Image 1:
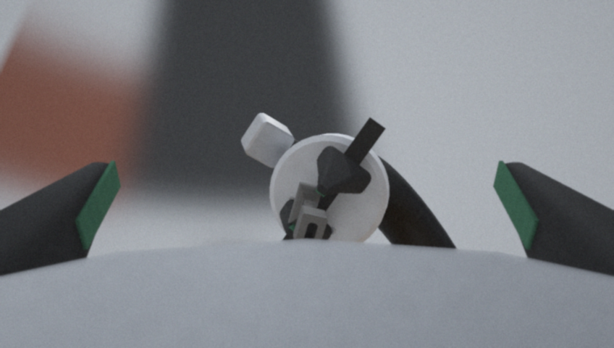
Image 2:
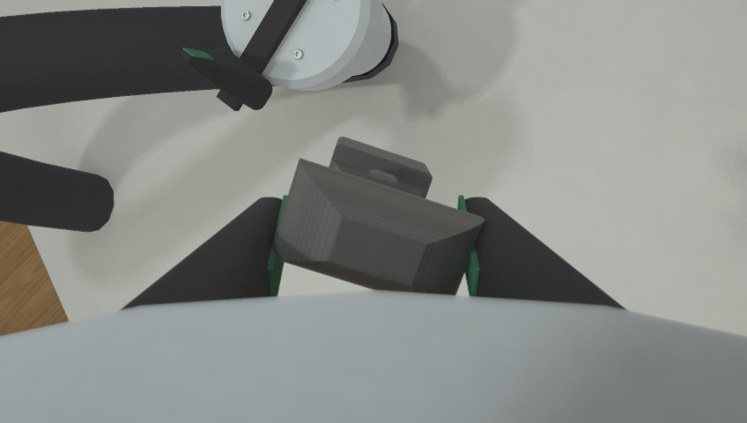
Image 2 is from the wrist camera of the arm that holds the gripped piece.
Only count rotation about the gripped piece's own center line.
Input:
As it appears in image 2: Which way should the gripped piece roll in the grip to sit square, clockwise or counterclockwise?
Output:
Counterclockwise
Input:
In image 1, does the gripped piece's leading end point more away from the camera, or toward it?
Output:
Toward
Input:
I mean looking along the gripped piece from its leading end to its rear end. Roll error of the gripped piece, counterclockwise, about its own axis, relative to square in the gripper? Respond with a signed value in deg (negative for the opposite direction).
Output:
18
